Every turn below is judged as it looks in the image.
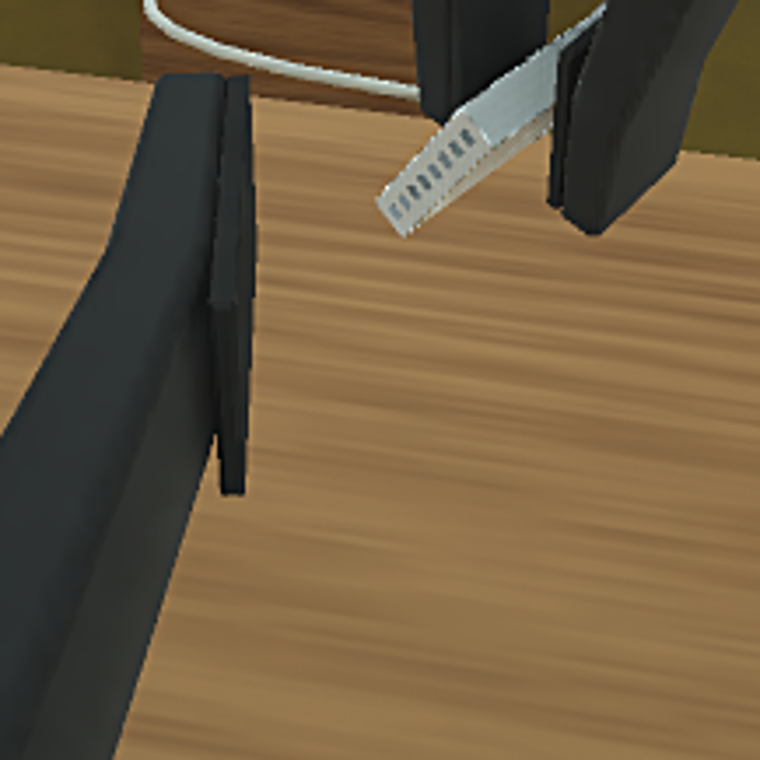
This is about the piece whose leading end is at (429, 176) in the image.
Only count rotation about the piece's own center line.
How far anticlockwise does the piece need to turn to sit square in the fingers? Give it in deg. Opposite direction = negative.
24
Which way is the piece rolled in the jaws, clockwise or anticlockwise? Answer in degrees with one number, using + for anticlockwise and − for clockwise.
-24
